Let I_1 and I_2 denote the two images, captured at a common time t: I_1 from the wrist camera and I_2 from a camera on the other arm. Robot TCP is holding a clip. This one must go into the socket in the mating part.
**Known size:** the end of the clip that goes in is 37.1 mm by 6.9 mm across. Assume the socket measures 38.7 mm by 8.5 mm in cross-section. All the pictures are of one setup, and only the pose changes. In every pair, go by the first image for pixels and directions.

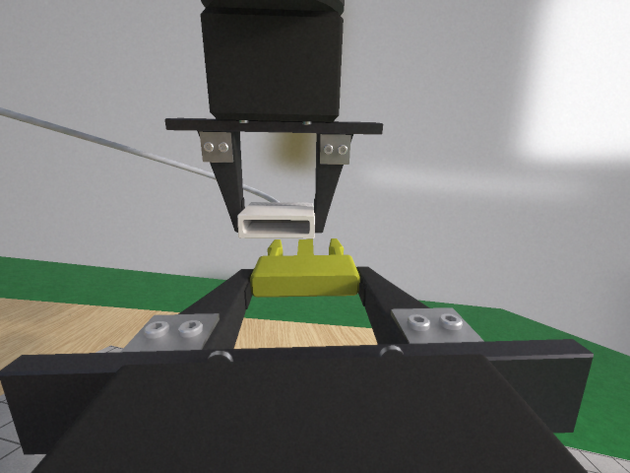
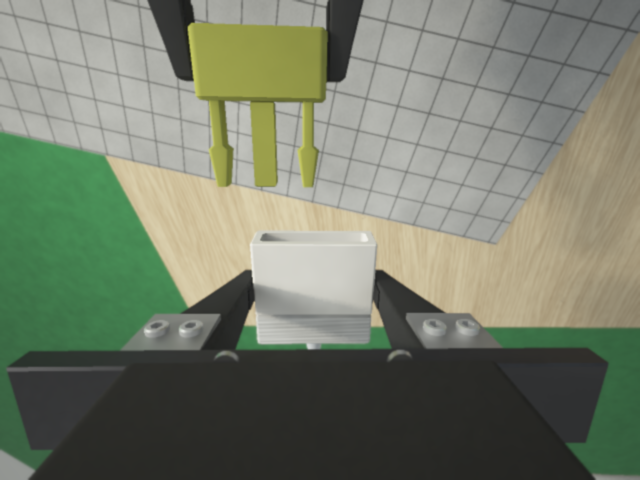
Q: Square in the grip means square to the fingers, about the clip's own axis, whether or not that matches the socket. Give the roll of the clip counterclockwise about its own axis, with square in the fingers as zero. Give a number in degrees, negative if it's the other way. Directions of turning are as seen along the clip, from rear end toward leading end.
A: 0
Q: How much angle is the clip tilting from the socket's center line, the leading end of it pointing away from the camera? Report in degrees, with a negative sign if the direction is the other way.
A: -1
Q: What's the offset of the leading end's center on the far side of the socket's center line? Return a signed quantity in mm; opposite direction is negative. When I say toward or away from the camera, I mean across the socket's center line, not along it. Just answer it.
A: 2
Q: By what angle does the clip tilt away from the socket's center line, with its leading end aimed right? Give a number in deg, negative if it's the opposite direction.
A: 0
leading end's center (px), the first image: (305, 245)
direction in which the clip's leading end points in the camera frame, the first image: [-0.03, -0.27, 0.96]

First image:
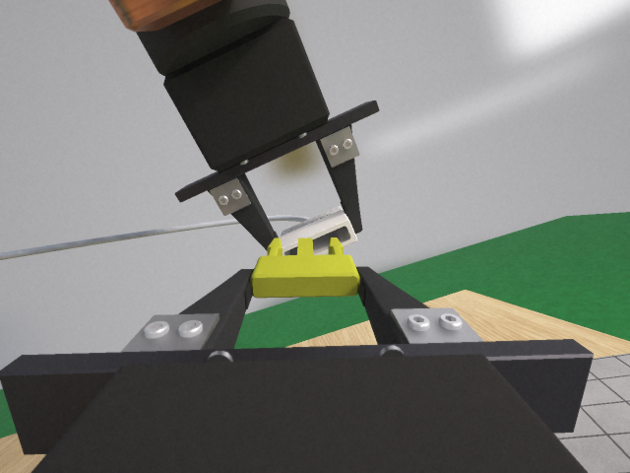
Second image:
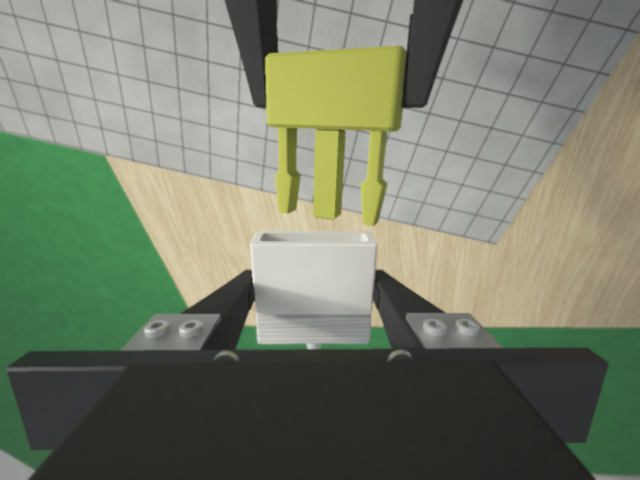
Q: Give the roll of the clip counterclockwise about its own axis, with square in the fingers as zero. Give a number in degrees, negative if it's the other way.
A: 0
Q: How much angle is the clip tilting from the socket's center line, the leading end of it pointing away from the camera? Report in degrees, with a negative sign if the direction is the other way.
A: -2
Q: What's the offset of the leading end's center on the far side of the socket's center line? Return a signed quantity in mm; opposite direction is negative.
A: -5
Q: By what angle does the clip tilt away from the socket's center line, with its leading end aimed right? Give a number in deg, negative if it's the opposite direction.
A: 1
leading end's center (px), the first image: (305, 243)
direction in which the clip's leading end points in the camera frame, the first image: [-0.03, -0.29, 0.96]

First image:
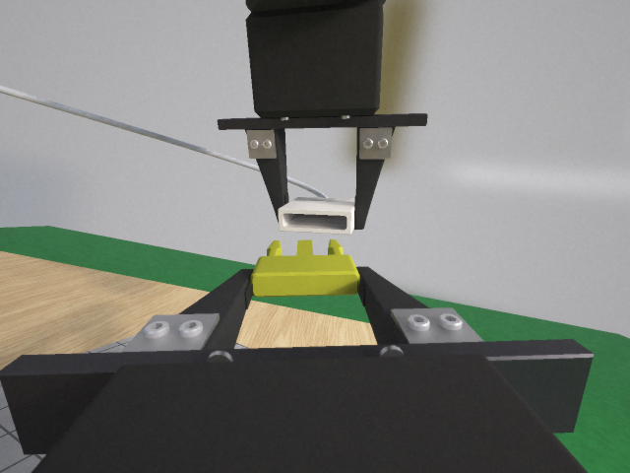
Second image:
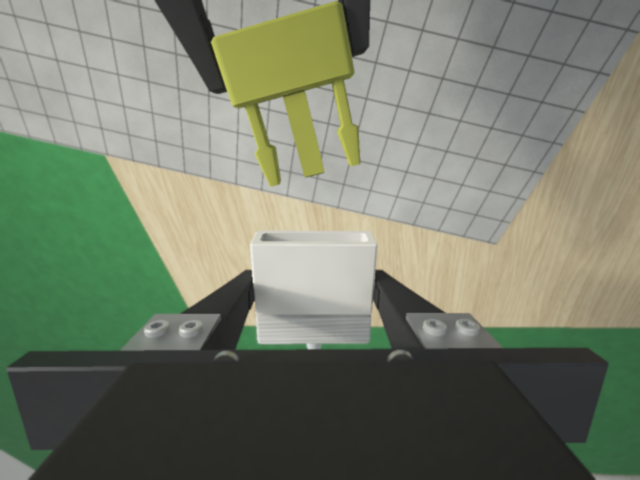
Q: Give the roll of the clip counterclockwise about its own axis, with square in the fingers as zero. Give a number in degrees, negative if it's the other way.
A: 0
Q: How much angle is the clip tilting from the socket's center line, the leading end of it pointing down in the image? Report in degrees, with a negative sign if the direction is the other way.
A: 1
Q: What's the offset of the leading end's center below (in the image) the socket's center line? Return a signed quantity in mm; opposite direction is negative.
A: 8
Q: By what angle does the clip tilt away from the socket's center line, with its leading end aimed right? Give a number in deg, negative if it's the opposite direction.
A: -15
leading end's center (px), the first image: (304, 246)
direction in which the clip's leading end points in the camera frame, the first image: [-0.04, -0.25, 0.97]

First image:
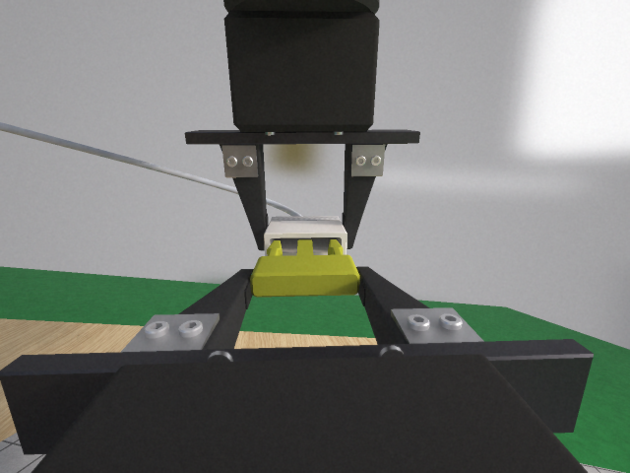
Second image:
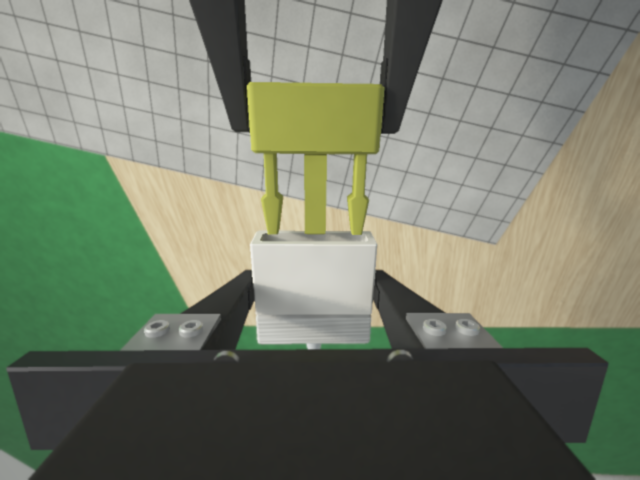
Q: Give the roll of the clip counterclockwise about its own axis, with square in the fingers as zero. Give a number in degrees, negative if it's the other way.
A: 0
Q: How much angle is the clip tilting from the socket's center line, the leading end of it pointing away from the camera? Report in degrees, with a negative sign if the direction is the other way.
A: 0
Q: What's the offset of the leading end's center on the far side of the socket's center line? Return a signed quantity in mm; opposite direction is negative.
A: 0
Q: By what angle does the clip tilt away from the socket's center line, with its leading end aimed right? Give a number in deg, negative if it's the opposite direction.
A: 0
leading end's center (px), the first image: (305, 246)
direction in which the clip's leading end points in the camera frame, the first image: [-0.04, -0.25, 0.97]

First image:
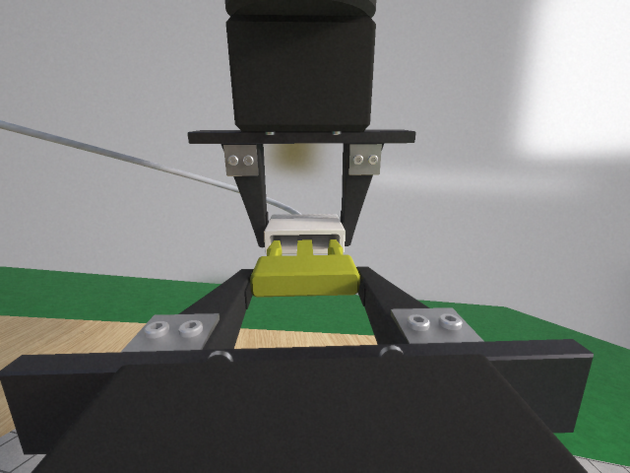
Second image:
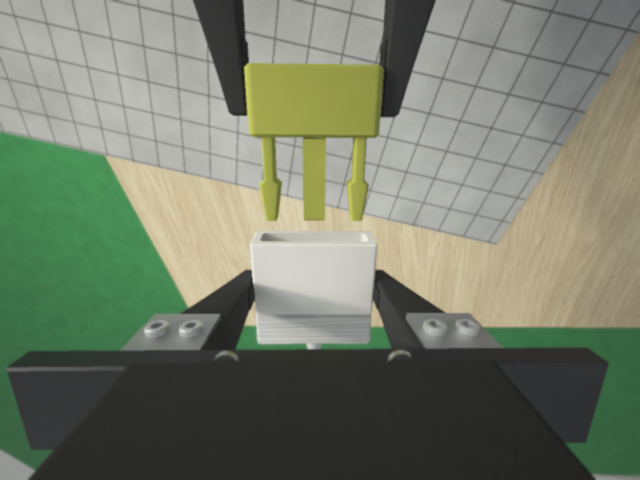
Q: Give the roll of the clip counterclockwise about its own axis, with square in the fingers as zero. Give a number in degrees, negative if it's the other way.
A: 0
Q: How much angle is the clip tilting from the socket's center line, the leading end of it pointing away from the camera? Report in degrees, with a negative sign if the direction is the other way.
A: 0
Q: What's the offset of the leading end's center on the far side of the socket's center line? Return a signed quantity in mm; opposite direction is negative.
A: 0
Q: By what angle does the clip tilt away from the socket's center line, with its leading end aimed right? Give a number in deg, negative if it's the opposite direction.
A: 0
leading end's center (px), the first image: (304, 246)
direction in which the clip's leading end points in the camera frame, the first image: [-0.04, -0.25, 0.97]
